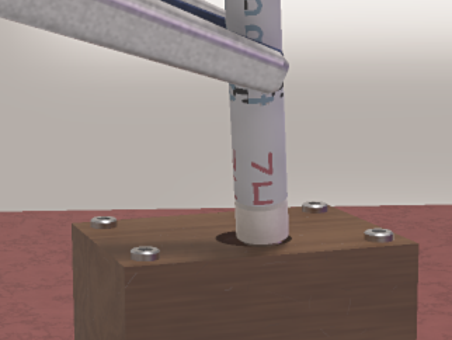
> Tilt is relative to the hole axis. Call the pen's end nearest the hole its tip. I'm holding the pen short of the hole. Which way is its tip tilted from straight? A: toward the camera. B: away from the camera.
B
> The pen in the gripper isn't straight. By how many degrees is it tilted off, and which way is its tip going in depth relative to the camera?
11°, tip away from the camera
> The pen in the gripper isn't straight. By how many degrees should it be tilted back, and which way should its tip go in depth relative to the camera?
11°, tip toward the camera
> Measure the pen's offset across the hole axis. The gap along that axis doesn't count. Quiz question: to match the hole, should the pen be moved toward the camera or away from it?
Away from it
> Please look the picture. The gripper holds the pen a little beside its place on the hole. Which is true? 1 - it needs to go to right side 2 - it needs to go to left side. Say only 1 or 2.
2
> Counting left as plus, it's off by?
-1.8 mm
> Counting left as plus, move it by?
1.8 mm
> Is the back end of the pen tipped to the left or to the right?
left
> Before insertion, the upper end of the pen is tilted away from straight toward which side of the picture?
Left
